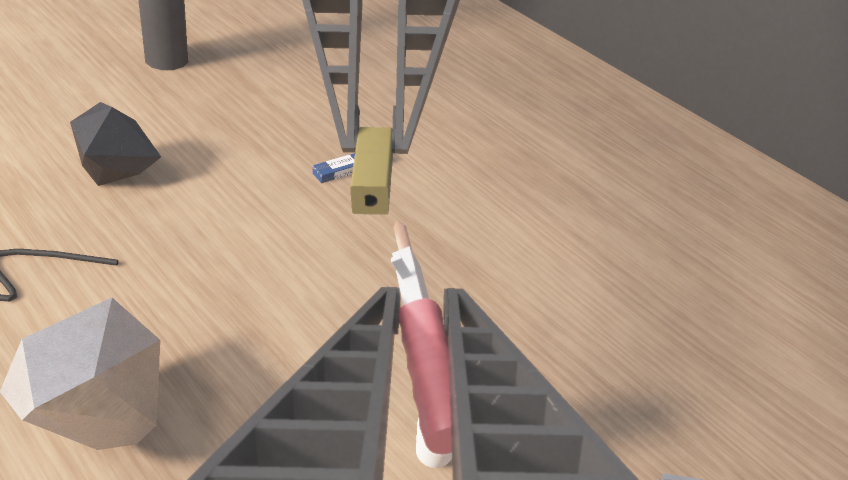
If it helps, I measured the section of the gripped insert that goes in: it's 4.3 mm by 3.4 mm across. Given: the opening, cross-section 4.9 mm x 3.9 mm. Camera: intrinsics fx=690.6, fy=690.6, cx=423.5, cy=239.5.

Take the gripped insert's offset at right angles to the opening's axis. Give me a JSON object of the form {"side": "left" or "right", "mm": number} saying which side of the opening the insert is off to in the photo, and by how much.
{"side": "right", "mm": 9}
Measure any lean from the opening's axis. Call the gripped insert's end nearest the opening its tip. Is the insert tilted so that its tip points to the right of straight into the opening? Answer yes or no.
no
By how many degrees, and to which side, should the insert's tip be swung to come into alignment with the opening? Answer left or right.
12 degrees, right
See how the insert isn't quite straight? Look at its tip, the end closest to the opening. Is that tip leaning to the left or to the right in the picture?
Left
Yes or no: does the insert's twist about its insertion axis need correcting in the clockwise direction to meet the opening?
Yes
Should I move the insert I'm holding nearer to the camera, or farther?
I should move it farther.
